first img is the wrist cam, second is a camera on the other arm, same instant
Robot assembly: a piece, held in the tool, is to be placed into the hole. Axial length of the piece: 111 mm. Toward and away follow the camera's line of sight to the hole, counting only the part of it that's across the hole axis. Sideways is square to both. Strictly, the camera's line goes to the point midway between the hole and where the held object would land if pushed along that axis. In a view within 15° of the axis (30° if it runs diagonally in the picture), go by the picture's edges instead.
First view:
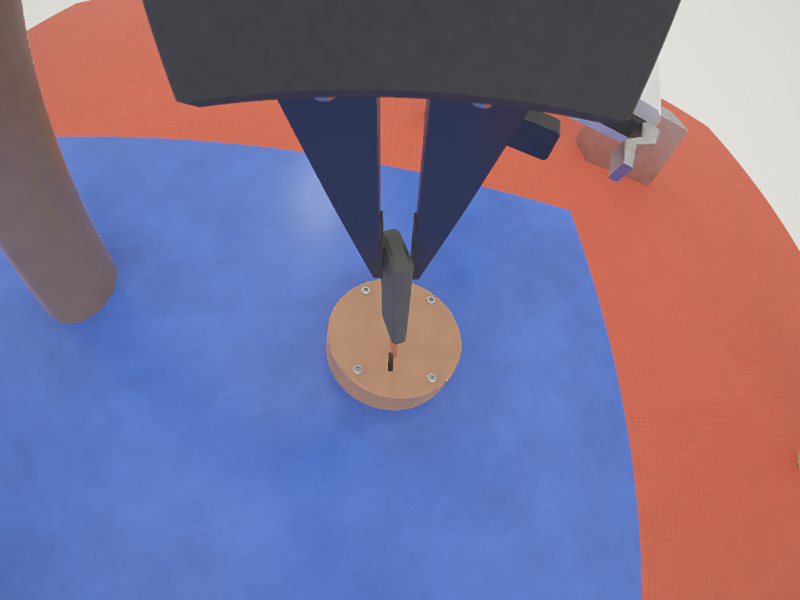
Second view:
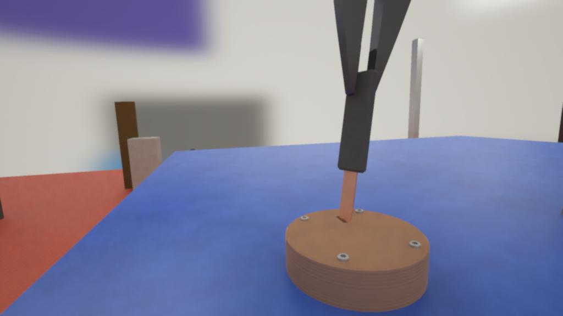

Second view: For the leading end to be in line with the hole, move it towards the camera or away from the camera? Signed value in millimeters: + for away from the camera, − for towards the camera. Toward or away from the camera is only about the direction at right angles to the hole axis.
6
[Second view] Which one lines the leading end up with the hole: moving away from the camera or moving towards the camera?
away
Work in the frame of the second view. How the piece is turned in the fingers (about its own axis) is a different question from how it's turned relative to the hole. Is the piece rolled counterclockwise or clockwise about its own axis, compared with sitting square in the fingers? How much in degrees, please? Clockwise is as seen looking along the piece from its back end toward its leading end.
20 degrees counterclockwise
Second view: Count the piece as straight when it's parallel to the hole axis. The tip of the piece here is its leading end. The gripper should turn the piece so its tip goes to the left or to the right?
So the tip goes to the right.
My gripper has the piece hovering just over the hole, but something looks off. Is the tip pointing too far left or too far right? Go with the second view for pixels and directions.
Too far left.
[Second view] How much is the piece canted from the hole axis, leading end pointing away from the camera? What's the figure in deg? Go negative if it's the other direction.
-9
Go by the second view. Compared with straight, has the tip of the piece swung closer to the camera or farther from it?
closer
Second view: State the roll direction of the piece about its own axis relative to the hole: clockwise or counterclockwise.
counterclockwise
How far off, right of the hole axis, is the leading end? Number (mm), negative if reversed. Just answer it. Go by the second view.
3
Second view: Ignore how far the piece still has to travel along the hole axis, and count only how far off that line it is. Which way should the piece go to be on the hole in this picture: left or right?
left
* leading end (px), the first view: (392, 351)
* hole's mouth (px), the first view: (390, 361)
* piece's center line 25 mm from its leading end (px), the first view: (393, 335)
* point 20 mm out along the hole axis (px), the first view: (396, 348)
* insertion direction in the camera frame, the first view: [-0.20, 0.56, 0.80]
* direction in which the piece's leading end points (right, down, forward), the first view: [-0.03, 0.50, 0.87]
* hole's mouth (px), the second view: (341, 219)
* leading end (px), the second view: (345, 219)
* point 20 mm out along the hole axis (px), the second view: (341, 194)
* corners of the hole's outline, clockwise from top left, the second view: (335, 216), (339, 216), (348, 222), (344, 222)
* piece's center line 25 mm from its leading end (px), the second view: (349, 186)
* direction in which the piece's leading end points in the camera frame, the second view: [-0.11, 0.99, 0.02]
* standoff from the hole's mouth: 2 mm
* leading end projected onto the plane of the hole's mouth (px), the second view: (345, 222)
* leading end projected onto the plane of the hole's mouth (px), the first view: (392, 353)
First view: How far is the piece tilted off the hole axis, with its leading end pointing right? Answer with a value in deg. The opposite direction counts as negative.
8
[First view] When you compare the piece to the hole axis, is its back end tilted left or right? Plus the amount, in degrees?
8 degrees left
